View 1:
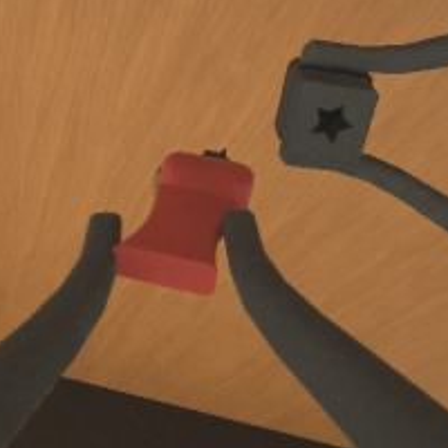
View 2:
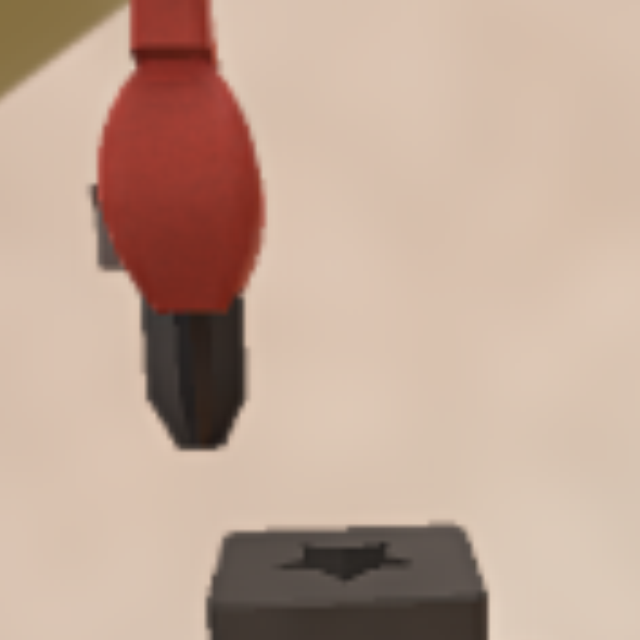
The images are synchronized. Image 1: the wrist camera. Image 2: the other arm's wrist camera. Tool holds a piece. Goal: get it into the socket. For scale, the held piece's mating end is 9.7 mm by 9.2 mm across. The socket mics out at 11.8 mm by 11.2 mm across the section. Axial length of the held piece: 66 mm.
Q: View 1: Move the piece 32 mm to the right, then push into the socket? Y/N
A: No. Tilt the piece's tail end 9° to the right and 4° further from the camera, pivoting on its tip. Then make that move, and guide it straight in.
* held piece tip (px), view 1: (220, 157)
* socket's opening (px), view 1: (331, 123)
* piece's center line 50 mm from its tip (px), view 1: (182, 233)
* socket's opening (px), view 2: (345, 560)
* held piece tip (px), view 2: (201, 449)
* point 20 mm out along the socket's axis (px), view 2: (336, 303)
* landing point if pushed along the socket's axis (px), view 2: (204, 484)
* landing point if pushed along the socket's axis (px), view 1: (220, 152)
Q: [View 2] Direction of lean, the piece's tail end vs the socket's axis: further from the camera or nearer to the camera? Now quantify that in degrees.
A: further, 10°
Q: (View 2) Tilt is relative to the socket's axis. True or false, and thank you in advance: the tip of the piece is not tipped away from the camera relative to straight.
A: True
